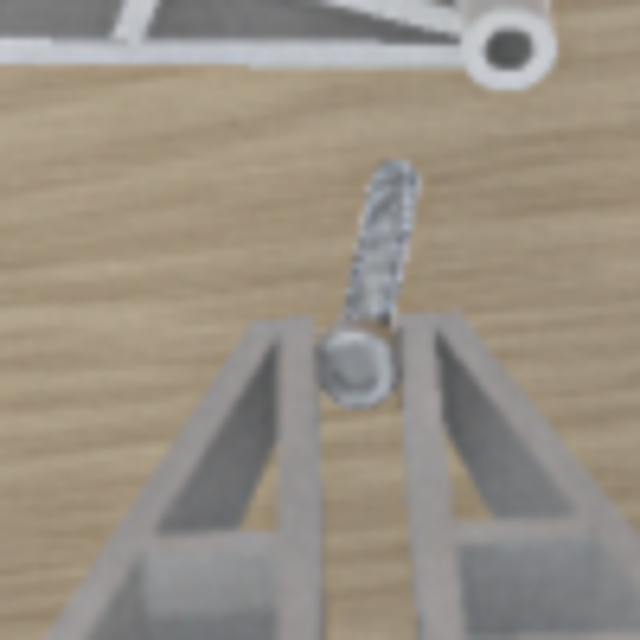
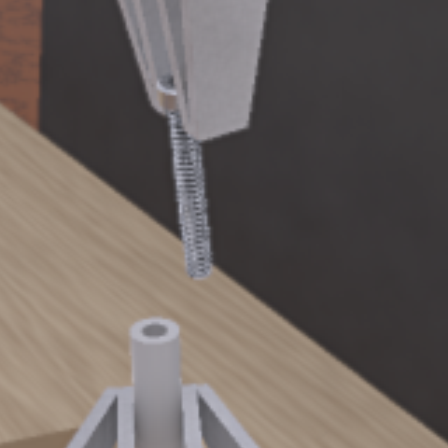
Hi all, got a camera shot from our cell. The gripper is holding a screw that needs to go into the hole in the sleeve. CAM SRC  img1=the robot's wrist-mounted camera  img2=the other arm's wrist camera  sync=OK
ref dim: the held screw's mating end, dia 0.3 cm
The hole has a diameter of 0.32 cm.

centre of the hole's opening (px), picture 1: (509, 49)
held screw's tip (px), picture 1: (395, 179)
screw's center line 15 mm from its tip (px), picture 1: (373, 290)
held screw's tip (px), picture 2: (199, 272)
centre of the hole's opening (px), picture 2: (154, 330)
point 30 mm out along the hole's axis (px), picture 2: (144, 98)
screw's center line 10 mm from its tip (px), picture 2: (191, 200)
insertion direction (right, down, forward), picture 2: [0.05, 0.87, 0.48]
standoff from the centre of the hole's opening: 11 mm
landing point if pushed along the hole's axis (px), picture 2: (201, 355)
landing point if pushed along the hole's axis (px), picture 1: (389, 88)

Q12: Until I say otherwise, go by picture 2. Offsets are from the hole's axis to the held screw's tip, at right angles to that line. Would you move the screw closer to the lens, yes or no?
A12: No

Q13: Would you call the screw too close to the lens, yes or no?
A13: Yes

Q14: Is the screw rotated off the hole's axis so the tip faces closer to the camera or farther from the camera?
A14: farther

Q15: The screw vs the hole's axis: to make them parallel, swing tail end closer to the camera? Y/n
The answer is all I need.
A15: no

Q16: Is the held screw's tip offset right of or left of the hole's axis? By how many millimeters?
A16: 5 mm right

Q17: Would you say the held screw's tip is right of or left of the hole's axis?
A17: right

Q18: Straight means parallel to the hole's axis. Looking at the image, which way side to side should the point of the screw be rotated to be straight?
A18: Left

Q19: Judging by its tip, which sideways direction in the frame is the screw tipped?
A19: Right

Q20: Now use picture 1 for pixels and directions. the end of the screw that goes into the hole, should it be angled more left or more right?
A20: left
